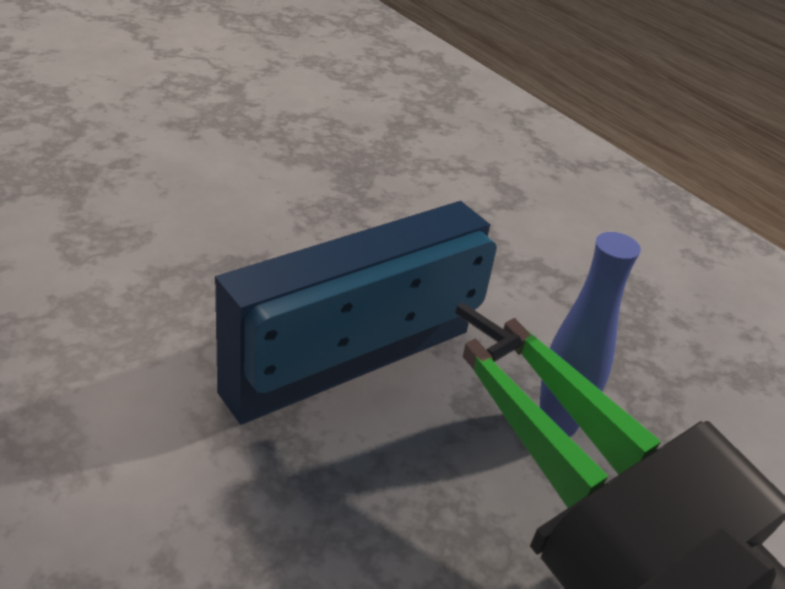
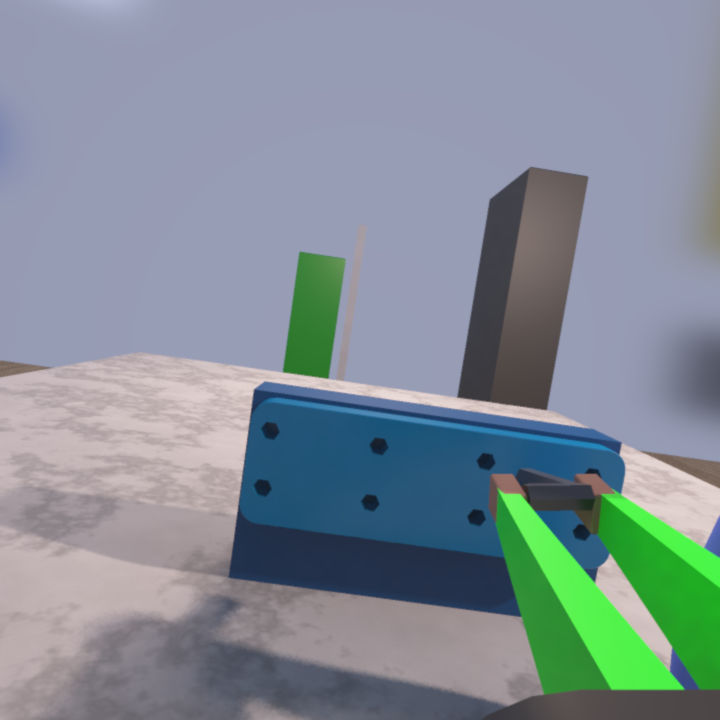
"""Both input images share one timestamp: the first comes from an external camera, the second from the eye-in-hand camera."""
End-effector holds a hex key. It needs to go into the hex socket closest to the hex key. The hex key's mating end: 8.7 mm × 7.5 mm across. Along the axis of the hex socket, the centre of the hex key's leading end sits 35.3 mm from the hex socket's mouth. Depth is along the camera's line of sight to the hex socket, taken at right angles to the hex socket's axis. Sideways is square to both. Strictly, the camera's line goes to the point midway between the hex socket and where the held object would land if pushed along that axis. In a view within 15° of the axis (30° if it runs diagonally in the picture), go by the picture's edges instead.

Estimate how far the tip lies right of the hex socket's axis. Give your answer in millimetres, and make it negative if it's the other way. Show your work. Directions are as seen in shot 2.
Tip at (524, 478), hex socket at (486, 461)
Gap along the axis ≈ 35.3 mm
Pushed straight in, it lands at (500, 454)
Its miss has a component of 13.8 px right
Scale that way ≈ 2.17 px/mm
Offset = 13.8 / 2.17 = 6.4 mm
So: 6.4

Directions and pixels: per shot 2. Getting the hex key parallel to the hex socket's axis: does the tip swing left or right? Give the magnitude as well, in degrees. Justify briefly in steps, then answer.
Tip at (524, 478)
30 mm back along its center line: (556, 489)
If it were straight, that would be at (553, 505)
The difference has a component of 2.3 px right
At about 2.97 px/mm, that's 2.3 / 2.97 = 0.8 mm
Its rear end leans asin(0.8 / 30) = 2° that way, so its tip points left
So: Right, 2 degrees

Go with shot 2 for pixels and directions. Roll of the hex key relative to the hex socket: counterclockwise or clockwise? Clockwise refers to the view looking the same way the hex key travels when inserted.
Counterclockwise

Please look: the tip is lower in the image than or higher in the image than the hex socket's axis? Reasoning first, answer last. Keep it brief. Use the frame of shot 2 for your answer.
Tip at (524, 478), hex socket at (486, 461)
Gap along the axis ≈ 35.3 mm
Pushed straight in, it lands at (500, 454)
Its miss has a component of 7.2 px up in the image
Scale that way ≈ 2.14 px/mm
Offset = 7.2 / 2.14 = 3.4 mm
So: Higher

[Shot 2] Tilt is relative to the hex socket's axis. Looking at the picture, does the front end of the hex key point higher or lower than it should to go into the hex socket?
lower

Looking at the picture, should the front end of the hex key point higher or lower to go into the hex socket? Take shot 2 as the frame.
higher

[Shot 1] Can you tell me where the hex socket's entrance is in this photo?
(415, 283)

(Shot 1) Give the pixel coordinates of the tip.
(460, 308)

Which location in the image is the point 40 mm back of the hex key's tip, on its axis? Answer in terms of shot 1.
(506, 339)

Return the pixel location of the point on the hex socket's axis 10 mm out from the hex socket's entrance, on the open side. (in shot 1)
(425, 293)

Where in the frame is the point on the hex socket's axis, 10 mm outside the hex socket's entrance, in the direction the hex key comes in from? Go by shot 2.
(491, 468)

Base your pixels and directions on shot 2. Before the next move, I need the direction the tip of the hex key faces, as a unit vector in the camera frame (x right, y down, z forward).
[-0.04, 0.10, 0.99]

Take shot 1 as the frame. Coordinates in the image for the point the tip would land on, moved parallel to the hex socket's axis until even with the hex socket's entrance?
(423, 275)
